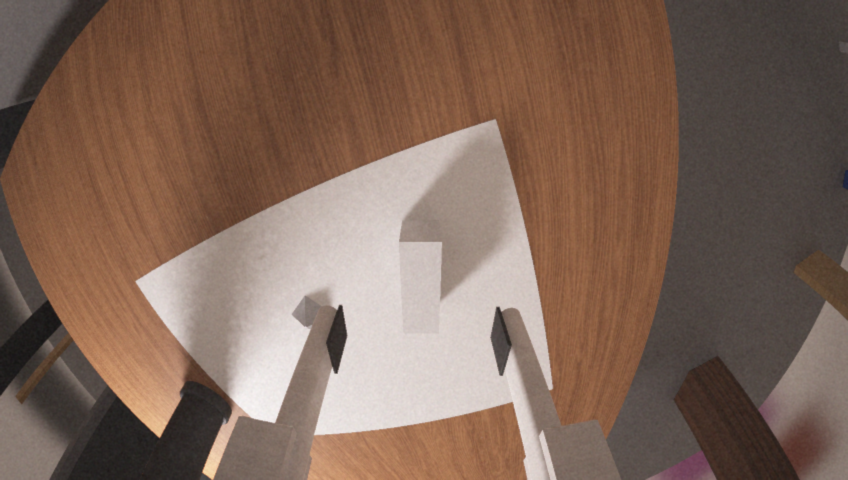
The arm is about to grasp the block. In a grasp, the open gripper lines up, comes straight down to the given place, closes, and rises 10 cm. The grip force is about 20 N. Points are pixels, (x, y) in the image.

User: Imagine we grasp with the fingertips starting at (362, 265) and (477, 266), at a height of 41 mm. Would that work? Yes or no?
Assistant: No
